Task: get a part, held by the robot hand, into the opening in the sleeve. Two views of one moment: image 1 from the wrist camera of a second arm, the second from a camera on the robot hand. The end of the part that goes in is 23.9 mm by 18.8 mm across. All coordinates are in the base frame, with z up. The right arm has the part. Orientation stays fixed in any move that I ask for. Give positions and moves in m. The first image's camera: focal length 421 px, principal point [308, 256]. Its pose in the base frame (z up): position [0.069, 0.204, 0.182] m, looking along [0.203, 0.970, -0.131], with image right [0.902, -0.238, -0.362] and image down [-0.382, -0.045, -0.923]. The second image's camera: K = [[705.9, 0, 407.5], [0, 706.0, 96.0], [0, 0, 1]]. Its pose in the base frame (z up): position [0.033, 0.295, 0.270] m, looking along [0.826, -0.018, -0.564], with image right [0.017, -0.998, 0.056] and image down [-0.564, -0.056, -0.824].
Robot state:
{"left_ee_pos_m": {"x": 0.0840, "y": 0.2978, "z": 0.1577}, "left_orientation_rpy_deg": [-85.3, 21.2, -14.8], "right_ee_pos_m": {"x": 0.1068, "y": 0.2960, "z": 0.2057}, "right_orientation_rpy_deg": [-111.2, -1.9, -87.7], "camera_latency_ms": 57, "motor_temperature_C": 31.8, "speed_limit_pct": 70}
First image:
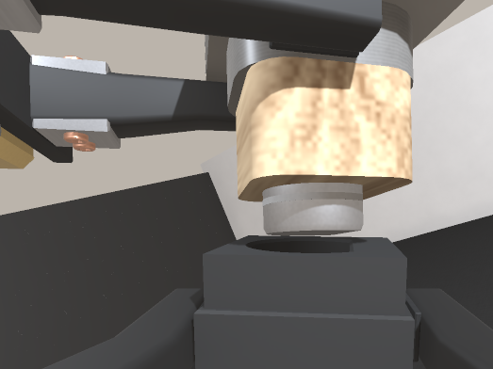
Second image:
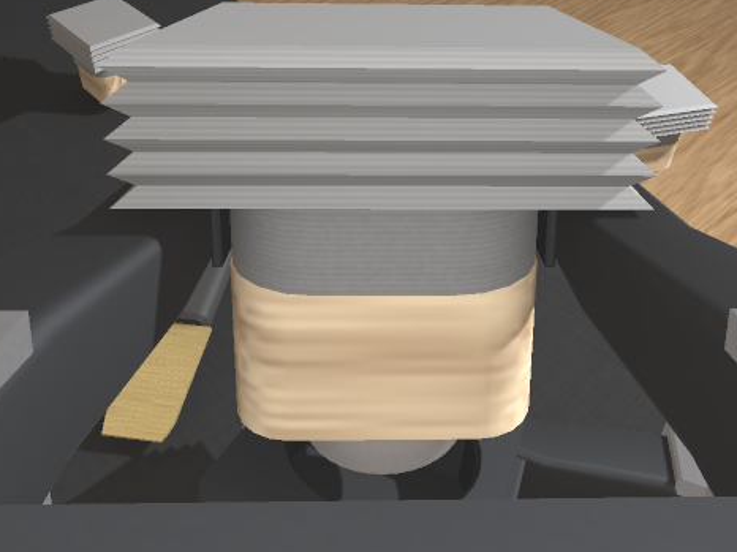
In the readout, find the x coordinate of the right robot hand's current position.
0.1068 m
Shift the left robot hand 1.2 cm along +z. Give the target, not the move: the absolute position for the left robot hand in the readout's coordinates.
{"x": 0.0840, "y": 0.2978, "z": 0.1697}
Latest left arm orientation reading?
[-85.3, 21.2, -14.8]
